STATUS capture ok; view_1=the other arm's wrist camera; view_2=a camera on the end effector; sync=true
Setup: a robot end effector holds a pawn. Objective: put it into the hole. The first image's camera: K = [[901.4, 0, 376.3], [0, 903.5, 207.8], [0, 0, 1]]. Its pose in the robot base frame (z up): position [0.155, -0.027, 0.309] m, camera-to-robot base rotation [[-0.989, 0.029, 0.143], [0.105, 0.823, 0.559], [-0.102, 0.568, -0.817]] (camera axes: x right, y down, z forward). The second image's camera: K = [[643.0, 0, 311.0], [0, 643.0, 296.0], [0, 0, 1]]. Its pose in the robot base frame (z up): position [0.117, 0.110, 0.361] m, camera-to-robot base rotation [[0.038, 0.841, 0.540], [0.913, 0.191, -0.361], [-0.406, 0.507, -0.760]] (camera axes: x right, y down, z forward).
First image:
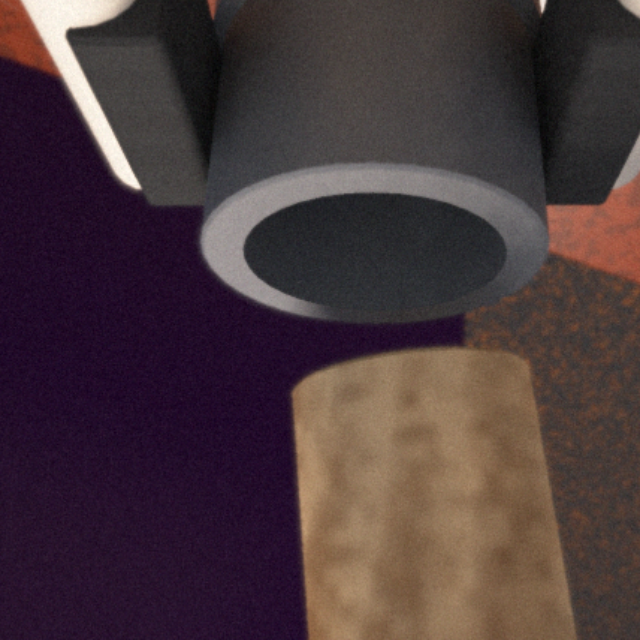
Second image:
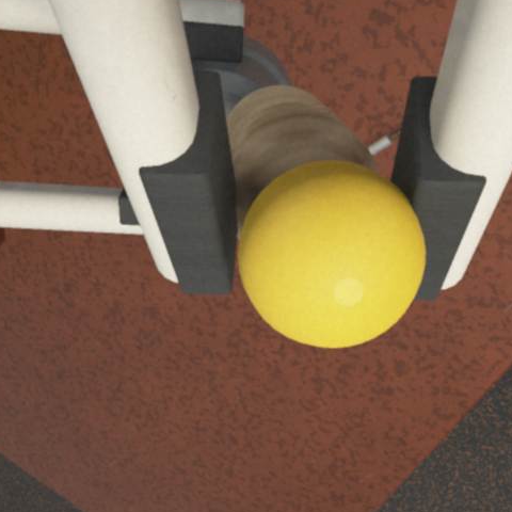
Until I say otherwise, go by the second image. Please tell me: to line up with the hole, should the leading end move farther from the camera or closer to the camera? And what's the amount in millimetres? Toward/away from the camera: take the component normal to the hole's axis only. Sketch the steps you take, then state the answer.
The second image: leading end at (279, 146), hole at (216, 147)
The first image: leading end at (410, 379), hole at (375, 258)
Let g be the gap along the axis, d the offset away from the second image's camera, and s the offset to the right in the second image
s ≈ 14.2 mm
In the second image it looks -4.7 mm out along the axis: 0.32 g + 0.94 d - 0.13 s = -4.7
In the first image it looks 13.3 mm out along the axis: 0.9 g - 0.04 d + 0.44 s = 13.3
Solving: g = 7.6 mm, d = -5.6 mm
Answer: Farther, 5.6 mm
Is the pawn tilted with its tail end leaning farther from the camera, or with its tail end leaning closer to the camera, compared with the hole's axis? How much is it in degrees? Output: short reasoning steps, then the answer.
Leading end at (279, 146)
50 mm back along its center line: (310, 211)
If it were straight, that would be at (277, 244)
The difference has a component of 36.7 px closer to the camera
At about 5.91 px/mm, that's 36.7 / 5.91 = 6.2 mm
Its tail end leans asin(6.2 / 50) = 7° that way, so its leading end points farther from the camera
Answer: Closer, 7 deg
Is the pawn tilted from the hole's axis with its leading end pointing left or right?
Left
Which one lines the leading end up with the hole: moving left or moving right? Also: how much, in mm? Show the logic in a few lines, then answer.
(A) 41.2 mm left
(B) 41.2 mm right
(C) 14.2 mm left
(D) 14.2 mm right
Leading end at (279, 146), hole at (216, 147)
Gap along the axis ≈ 7.6 mm
Pushed straight in, it lands at (280, 136)
Its miss has a component of 61.0 px right
Scale that way ≈ 4.3 px/mm
Offset = 61.0 / 4.3 = 14.2 mm
Answer: C
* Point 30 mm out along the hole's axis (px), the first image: (371, 575)
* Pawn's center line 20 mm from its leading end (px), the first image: (433, 571)
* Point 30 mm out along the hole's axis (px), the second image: (202, 195)
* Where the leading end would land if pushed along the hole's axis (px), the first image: (409, 315)
